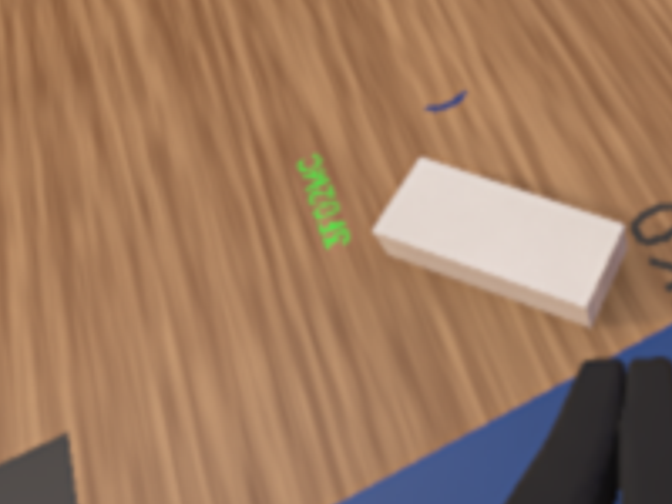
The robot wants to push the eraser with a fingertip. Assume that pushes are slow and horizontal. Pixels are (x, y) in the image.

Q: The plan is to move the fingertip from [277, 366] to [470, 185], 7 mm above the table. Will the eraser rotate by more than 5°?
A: Yes.
